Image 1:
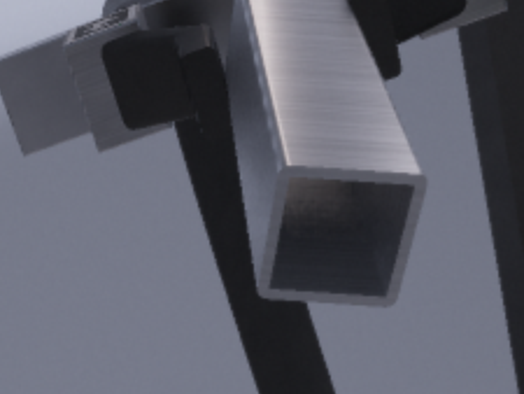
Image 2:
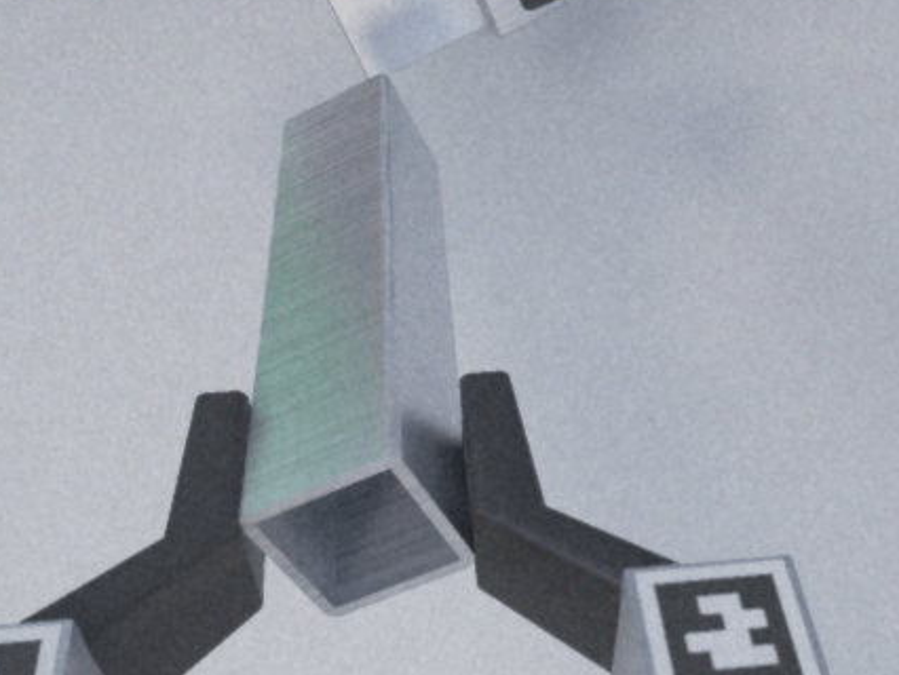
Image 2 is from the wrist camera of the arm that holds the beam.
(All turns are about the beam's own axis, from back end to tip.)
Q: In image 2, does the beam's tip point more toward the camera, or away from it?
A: away
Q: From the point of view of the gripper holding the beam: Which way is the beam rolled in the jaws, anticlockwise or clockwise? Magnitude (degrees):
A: 24° anticlockwise
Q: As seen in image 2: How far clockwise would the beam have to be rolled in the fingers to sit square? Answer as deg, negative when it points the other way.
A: 24
